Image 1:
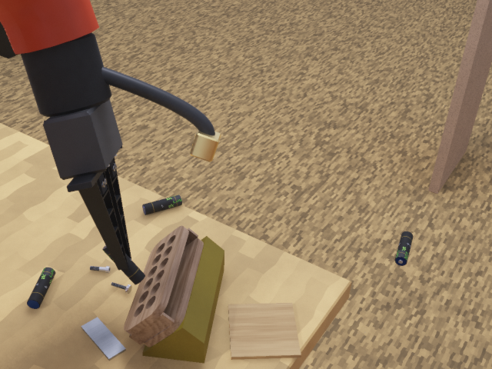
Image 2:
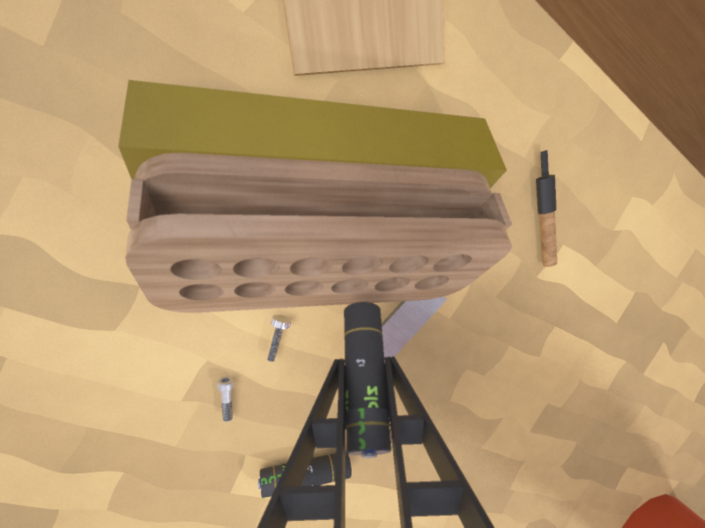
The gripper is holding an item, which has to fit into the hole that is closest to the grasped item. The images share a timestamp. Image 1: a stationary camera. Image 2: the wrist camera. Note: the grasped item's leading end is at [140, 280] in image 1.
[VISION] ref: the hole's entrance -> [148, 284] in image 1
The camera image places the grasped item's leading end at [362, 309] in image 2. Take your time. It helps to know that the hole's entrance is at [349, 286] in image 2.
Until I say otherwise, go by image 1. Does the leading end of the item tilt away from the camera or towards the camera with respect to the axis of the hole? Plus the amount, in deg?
towards, 2.3°
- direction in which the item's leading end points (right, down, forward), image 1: [0.61, 0.75, 0.25]
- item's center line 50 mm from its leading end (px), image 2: [369, 453]
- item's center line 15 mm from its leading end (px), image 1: [130, 269]
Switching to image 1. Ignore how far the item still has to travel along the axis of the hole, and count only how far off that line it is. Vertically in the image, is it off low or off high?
Low
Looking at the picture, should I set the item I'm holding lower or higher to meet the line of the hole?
higher
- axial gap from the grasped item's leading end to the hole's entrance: 10.5 mm
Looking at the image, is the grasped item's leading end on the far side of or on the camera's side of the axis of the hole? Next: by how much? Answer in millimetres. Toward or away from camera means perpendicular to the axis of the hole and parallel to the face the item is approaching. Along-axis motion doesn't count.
camera's side, 2.9 mm
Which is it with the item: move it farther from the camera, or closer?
Move it farther from the camera, 2.9 mm.
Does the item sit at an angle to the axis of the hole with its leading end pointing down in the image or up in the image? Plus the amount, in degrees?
down, 9.9°
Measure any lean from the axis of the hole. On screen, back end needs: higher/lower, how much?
Lower, 9.9°
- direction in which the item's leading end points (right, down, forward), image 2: [-0.03, -0.84, 0.54]
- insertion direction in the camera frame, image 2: [-0.15, -0.89, 0.43]
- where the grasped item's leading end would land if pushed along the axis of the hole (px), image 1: [147, 285]
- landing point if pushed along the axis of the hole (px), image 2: [357, 285]
